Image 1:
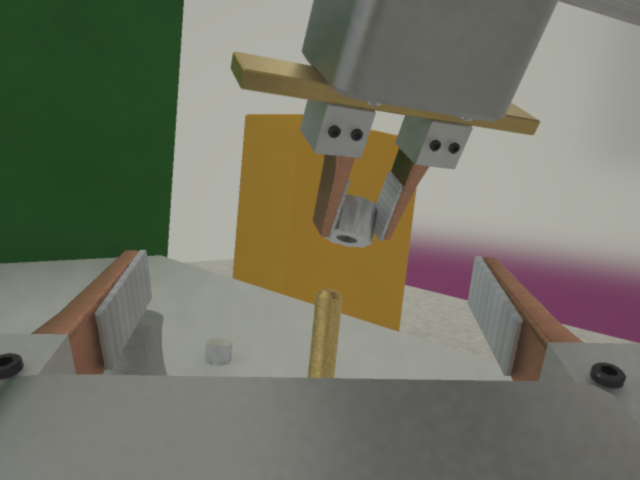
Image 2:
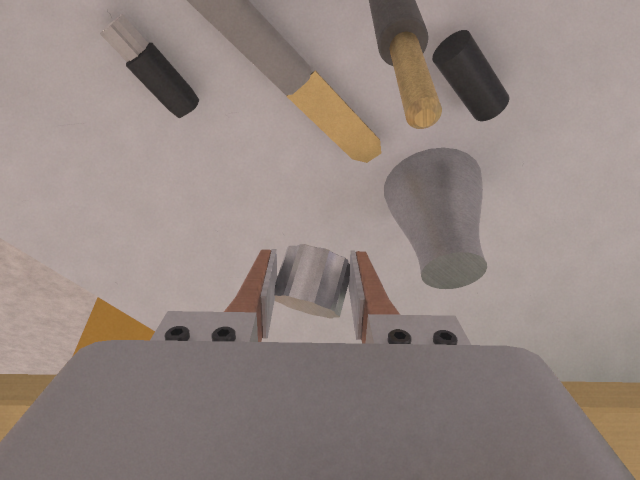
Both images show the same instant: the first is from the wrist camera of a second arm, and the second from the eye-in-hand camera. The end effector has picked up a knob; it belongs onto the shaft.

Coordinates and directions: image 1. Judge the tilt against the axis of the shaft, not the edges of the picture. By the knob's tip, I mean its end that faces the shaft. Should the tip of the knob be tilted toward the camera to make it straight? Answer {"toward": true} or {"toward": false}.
{"toward": false}
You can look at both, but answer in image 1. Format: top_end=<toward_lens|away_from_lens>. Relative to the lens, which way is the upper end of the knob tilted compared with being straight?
top_end=away_from_lens
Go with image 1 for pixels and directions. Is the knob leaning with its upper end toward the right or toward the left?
Its upper end is leaning toward the right.
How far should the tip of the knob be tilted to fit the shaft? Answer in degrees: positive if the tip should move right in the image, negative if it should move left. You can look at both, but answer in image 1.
+5°
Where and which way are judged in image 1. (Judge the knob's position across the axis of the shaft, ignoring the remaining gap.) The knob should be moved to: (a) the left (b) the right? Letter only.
a
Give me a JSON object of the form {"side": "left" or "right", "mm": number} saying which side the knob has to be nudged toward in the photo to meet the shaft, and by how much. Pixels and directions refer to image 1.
{"side": "left", "mm": 3.9}
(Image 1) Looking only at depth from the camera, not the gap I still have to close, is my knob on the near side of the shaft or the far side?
It's on the far side.
